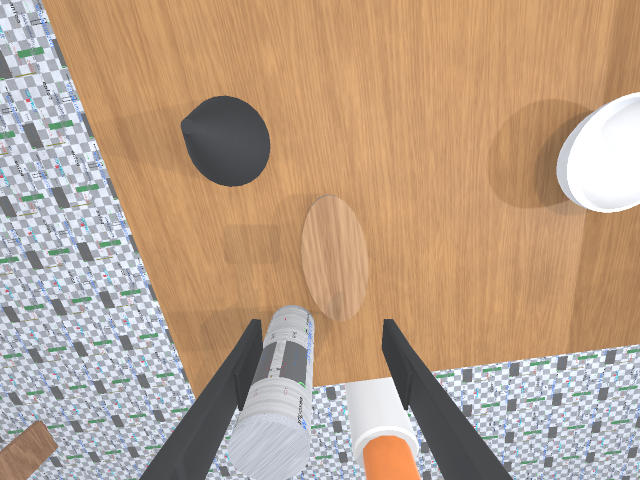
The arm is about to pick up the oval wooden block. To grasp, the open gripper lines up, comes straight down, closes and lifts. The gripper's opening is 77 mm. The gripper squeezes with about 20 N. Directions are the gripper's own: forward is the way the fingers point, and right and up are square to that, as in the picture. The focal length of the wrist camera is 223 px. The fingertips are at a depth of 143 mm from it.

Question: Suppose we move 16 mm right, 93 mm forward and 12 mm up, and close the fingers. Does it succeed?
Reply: No.

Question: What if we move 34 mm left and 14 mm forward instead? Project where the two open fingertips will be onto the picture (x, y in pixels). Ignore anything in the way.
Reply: [219, 321] and [329, 320]

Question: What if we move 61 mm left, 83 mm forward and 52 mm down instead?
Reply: [227, 324] and [300, 324]

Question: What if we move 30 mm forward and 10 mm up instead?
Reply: [270, 296] and [371, 296]

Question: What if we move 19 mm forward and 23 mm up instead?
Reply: [266, 288] and [377, 288]
